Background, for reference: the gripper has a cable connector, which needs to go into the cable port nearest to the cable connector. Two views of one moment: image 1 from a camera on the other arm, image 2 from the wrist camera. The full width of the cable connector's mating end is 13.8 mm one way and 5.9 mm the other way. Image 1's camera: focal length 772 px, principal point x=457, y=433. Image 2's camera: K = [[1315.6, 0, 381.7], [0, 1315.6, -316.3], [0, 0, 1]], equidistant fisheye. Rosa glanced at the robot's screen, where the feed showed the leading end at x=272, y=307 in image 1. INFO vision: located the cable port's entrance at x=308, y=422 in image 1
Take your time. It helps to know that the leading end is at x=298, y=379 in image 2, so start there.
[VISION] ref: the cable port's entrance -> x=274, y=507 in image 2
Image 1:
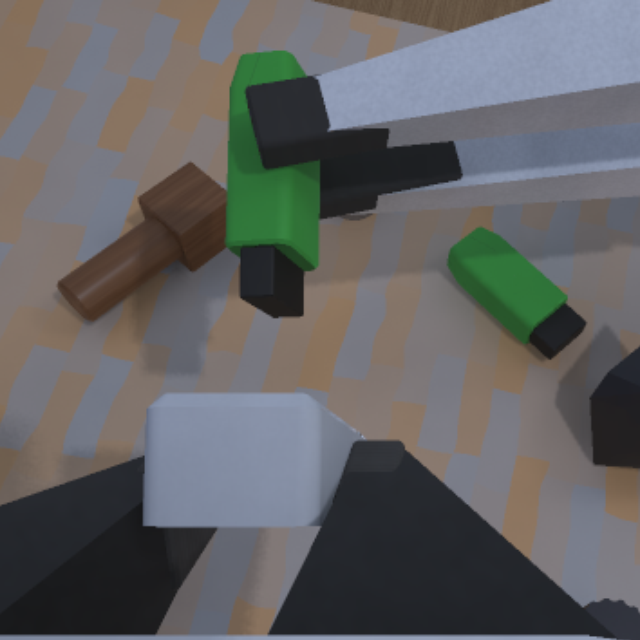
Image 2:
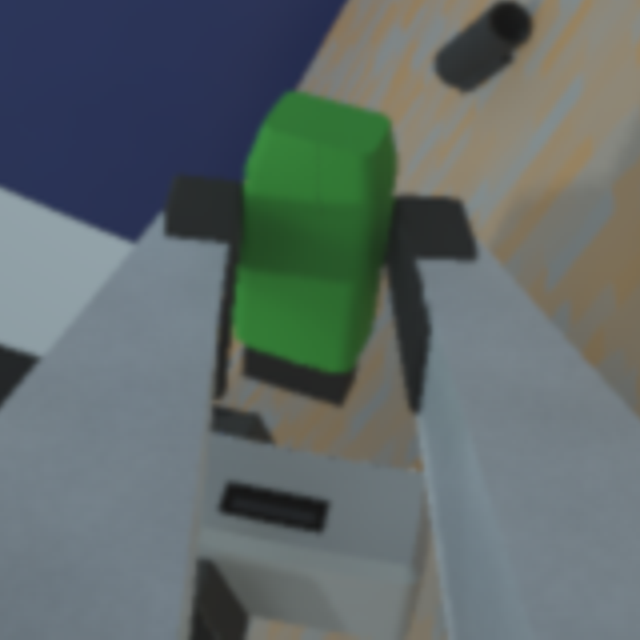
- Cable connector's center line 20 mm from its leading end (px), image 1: x=275, y=192
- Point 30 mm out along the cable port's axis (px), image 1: x=311, y=245
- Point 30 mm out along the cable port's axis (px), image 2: x=291, y=353
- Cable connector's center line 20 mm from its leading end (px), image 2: x=311, y=264
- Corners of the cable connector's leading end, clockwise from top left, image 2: x=256, y=350, x=356, y=380, x=341, y=409, x=239, y=377
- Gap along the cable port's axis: 19 mm
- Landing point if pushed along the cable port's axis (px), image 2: x=286, y=474
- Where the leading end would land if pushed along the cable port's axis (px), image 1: x=270, y=422

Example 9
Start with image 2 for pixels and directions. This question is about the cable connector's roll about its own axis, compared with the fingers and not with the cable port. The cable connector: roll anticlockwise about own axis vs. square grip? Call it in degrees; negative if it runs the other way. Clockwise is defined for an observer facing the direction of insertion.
-19

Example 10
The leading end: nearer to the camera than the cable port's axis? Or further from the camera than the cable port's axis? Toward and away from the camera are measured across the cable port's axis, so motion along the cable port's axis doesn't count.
Further

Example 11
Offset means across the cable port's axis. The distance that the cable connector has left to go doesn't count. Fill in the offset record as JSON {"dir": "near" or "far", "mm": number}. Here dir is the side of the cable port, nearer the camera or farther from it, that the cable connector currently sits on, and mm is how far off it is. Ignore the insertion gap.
{"dir": "far", "mm": 6}

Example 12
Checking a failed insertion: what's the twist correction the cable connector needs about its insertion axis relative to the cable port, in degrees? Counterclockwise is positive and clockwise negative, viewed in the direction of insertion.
9°

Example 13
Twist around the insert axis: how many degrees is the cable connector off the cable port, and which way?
9°, clockwise

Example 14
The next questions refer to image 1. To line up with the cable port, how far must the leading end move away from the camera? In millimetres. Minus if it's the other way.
-2

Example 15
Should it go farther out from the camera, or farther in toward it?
Farther in toward the camera, 2 mm.
